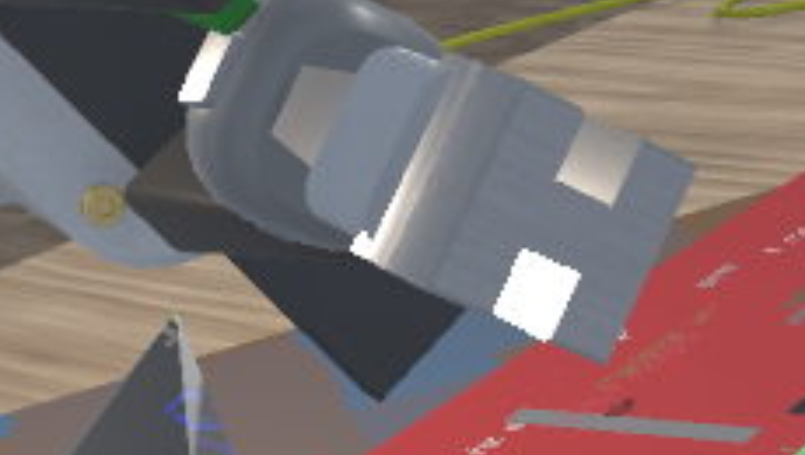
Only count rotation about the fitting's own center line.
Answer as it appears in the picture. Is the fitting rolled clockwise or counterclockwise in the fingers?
counterclockwise

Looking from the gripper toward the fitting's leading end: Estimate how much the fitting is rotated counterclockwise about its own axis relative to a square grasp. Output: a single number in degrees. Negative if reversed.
-20

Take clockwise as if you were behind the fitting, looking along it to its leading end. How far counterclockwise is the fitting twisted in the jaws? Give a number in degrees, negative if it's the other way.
-20

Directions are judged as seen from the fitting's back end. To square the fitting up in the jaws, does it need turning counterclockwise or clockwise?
counterclockwise
